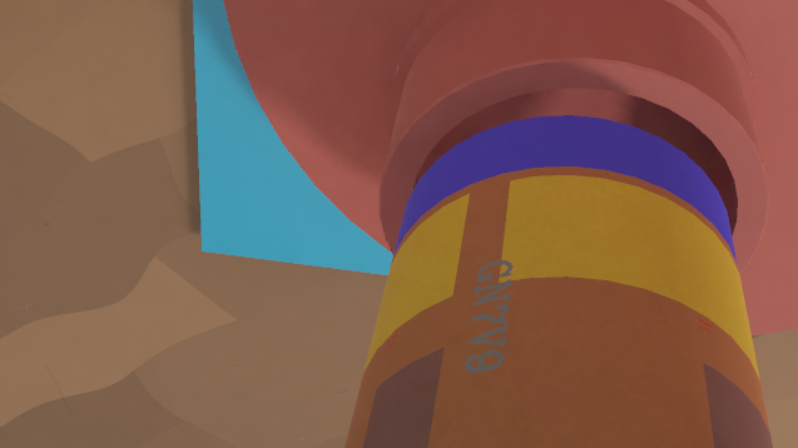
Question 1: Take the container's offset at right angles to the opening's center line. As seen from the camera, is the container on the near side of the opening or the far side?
near

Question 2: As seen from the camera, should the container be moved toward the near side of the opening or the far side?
far

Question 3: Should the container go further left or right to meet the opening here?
right

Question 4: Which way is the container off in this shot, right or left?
It's off to the left.

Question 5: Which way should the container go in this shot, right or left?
It should go right.

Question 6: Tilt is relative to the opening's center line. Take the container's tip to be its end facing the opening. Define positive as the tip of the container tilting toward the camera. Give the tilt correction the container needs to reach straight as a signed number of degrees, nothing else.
3

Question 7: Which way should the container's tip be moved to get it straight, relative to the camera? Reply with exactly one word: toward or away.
toward
